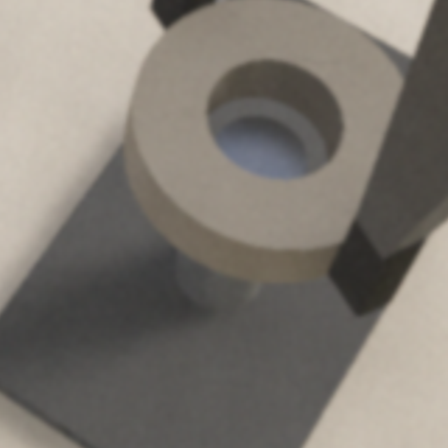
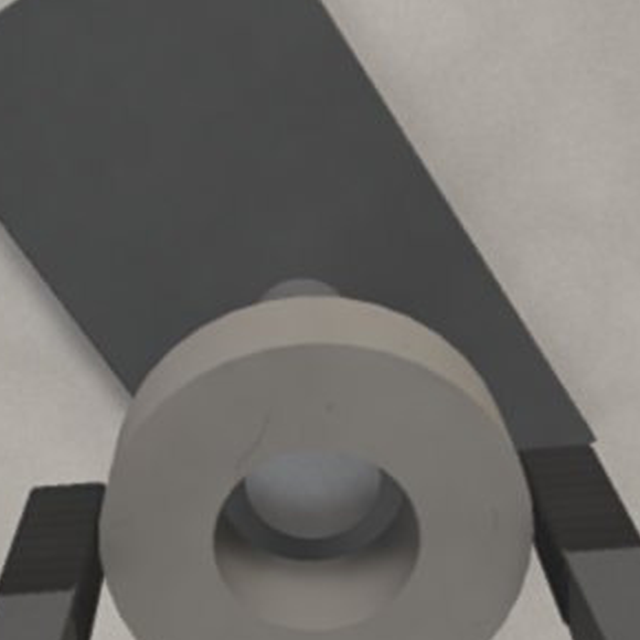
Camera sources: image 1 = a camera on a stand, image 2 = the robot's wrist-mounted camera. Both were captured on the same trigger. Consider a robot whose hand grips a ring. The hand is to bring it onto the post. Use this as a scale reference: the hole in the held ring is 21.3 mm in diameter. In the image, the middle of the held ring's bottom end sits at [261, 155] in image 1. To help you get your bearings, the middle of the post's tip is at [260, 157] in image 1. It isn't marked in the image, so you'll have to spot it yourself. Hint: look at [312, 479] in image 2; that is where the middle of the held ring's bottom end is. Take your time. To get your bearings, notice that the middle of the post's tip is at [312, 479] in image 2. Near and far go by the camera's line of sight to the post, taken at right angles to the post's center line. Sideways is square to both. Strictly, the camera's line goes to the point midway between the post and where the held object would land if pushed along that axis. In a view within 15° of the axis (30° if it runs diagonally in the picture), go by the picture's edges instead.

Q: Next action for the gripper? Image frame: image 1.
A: It's lined up and straight, so guide it straight on.
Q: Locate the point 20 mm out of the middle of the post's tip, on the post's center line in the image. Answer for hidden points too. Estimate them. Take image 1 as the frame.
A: [282, 96]
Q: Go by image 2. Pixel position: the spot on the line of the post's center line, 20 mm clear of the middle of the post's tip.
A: [320, 584]
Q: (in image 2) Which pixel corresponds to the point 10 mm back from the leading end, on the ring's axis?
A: [315, 528]
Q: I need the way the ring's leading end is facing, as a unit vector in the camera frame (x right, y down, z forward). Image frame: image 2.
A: [-0.02, -0.31, 0.95]
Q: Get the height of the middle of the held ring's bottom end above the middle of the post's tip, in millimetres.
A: 0.3 mm
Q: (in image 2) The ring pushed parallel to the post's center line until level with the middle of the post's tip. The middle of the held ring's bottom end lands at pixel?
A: [312, 478]
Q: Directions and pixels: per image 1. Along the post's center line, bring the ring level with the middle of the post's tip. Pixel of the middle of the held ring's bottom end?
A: [260, 156]
